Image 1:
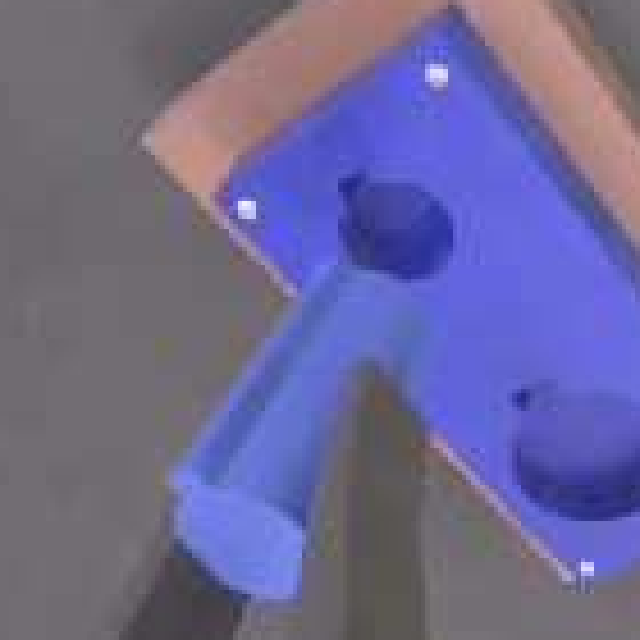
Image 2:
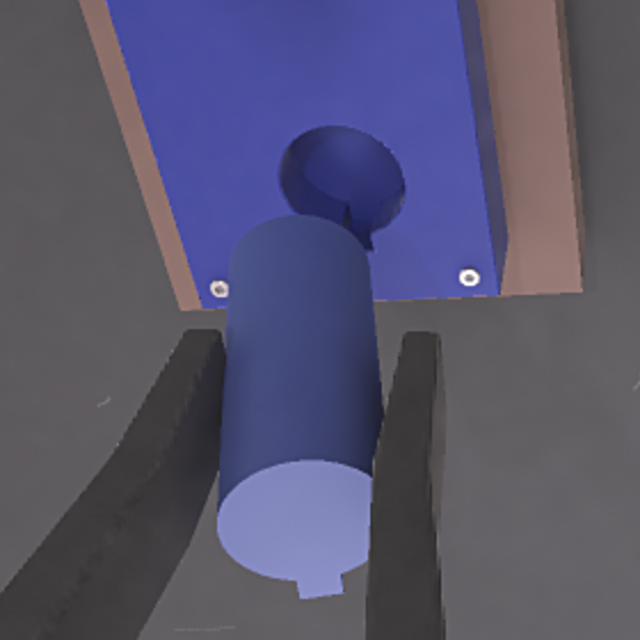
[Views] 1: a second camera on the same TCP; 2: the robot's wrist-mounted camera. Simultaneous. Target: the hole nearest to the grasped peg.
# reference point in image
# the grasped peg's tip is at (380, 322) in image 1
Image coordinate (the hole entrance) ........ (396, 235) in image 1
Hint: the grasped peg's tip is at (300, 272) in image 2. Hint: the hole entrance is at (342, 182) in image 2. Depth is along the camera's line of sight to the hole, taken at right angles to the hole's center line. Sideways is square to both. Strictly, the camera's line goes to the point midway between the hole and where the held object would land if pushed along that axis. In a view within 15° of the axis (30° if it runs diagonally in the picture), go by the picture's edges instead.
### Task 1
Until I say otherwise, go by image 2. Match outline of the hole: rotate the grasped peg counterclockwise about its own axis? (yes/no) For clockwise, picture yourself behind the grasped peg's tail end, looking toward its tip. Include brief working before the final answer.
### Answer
Across its tip, its midline runs from (230, 280) to (368, 265)
Matched to the hole, that would run from (231, 284) to (368, 261)
So it's rolled about 4° clockwise
Answer: Yes
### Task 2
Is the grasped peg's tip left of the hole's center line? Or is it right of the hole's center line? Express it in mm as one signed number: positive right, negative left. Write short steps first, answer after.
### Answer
Tip at (300, 272), hole at (342, 182)
Gap along the axis ≈ 33.4 mm
Pushed straight in, it lands at (336, 176)
Its miss has a component of 7.3 px left
Scale that way ≈ 5.36 px/mm
Offset = 7.3 / 5.36 = 1.4 mm
Answer: -1.4
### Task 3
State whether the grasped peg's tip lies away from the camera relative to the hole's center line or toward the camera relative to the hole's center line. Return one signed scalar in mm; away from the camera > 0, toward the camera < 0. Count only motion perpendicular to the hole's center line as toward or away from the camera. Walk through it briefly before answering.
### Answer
Image 2: tip at (300, 272), hole at (342, 182)
Image 1: tip at (380, 322), hole at (396, 235)
Let g be the gap along the axis, d the offset away from image 2's camera, and s the offset to the right in image 2
s ≈ -1.4 mm
In image 2 it looks 16.9 mm out along the axis: 0.53 g + 0.85 d = 16.9
In image 1 it looks 16.7 mm out along the axis: 0.49 g - 0.78 d + 0.38 s = 16.7
Solving: g = 33.5 mm, d = -1.0 mm
Answer: -1.0
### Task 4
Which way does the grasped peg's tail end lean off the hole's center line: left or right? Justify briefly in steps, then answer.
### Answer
Tip at (300, 272)
50 mm back along its center line: (305, 478)
If it were straight, that would be at (224, 470)
The difference has a component of 78.5 px right
At about 7.29 px/mm, that's 78.5 / 7.29 = 10.8 mm
Its tail end leans asin(10.8 / 50) = 12° that way, so its tip points left
Answer: Right
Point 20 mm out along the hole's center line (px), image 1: (382, 282)
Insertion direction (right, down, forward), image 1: [0.01, -0.60, 0.80]
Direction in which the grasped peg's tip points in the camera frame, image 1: [0.22, -0.63, 0.74]
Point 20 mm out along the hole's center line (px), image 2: (321, 238)
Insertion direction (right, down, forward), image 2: [0.01, -0.60, 0.80]
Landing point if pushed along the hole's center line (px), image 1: (404, 238)
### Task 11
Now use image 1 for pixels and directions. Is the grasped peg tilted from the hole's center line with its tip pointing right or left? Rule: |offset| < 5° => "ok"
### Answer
Right
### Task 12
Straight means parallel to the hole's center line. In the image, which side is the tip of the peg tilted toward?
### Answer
Right
